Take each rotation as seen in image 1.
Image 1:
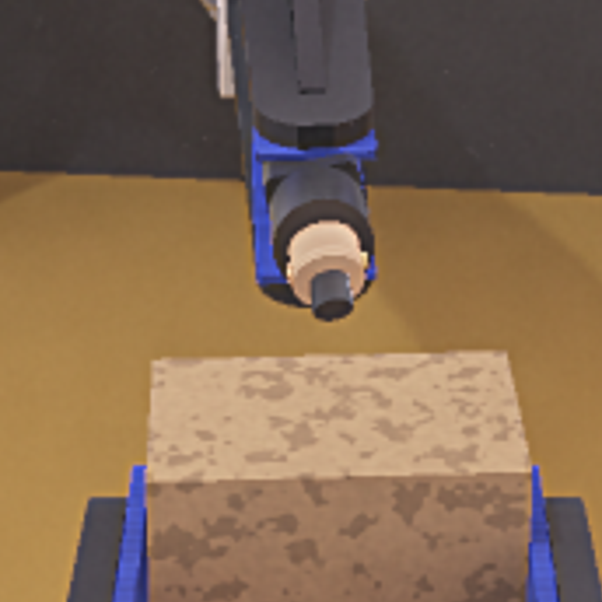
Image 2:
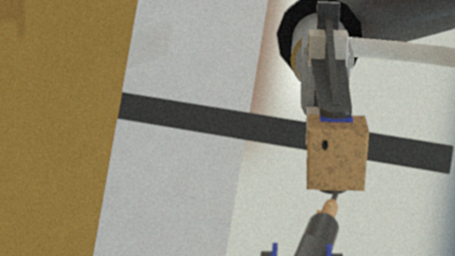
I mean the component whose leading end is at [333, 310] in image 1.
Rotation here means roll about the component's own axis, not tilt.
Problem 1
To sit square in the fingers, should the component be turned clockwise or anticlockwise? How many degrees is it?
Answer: 11° clockwise
